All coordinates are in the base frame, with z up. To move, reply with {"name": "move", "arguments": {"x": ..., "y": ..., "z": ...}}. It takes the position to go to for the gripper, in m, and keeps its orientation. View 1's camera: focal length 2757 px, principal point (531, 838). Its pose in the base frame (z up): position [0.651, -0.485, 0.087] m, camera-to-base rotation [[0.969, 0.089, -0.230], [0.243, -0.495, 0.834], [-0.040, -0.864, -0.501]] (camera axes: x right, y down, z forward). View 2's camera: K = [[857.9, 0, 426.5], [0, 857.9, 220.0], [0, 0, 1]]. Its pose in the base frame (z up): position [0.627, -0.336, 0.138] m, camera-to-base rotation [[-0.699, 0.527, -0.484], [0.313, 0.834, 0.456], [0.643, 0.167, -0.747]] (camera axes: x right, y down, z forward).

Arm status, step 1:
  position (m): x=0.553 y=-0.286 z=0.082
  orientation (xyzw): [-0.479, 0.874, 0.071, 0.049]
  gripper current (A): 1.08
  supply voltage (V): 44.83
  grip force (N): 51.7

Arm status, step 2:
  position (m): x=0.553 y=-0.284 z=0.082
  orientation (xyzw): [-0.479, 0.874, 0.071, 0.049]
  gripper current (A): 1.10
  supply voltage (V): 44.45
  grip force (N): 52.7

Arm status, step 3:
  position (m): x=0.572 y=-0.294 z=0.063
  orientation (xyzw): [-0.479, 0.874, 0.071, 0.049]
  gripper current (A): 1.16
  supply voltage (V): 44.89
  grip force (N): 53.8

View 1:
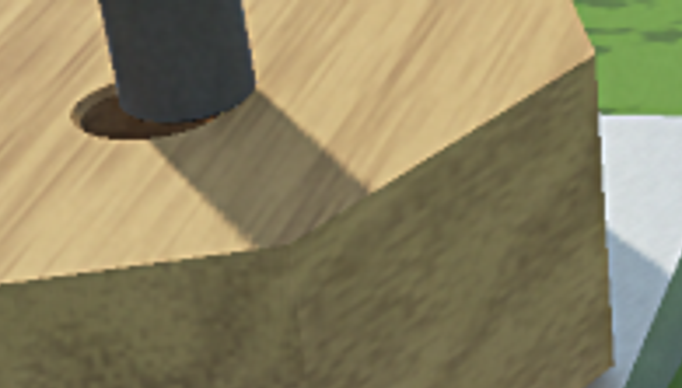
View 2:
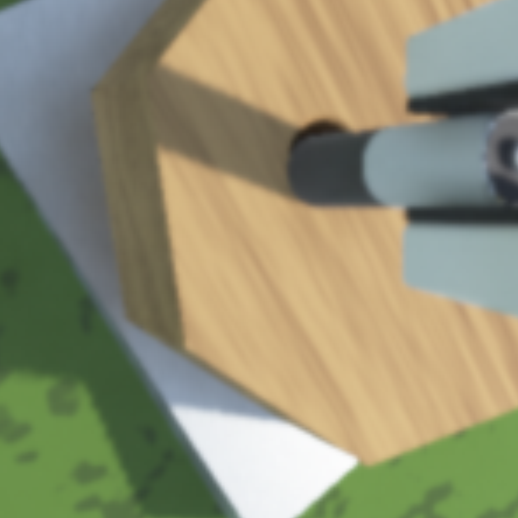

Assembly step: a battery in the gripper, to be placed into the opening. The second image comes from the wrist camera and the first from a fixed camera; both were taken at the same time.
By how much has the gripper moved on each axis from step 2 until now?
x=0.019 y=-0.010 z=-0.019

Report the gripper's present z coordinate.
0.063 m

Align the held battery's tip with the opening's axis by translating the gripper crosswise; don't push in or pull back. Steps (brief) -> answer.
Now at x=0.572 y=-0.294 z=0.063
Move by x=-0.003 y=-0.001 z=0.000
x: 0.572 - 0.003 = 0.569
y: -0.294 - 0.001 = -0.295
z: 0.063 + 0.000 = 0.063
Answer: {"name": "move", "arguments": {"x": 0.569, "y": -0.295, "z": 0.063}}
